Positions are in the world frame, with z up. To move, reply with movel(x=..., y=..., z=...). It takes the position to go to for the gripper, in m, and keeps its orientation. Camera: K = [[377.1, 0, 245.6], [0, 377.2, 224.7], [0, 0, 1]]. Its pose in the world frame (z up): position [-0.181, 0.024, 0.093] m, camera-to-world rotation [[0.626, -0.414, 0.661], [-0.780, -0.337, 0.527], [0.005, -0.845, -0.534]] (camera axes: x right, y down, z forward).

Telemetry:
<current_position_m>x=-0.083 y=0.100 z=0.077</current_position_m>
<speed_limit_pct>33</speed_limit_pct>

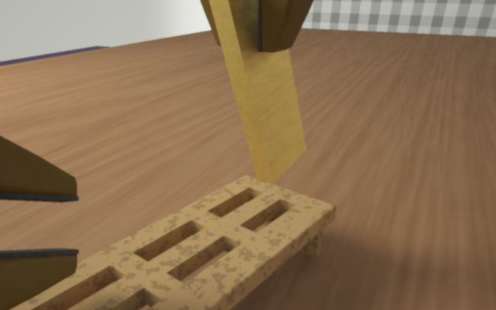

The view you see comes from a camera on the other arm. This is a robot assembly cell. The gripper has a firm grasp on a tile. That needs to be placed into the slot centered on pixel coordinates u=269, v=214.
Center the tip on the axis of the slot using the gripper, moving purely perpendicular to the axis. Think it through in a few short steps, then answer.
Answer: Now at x=-0.083 y=0.100 z=0.077
Move by x=-0.007 y=0.000 z=0.000
x: -0.083 - 0.007 = -0.090
y: 0.100 + 0.000 = 0.100
z: 0.077 + 0.000 = 0.077
Answer: movel(x=-0.090, y=0.100, z=0.077)
